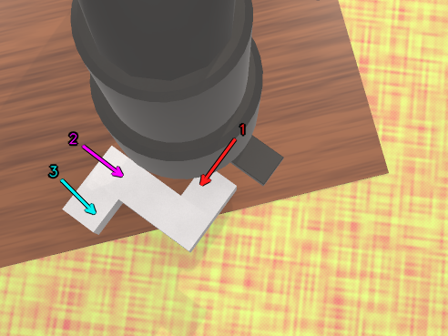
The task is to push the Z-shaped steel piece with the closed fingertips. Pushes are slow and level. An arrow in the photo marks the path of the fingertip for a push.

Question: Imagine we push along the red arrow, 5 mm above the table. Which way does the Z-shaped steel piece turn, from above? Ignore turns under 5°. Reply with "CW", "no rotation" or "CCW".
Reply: CW
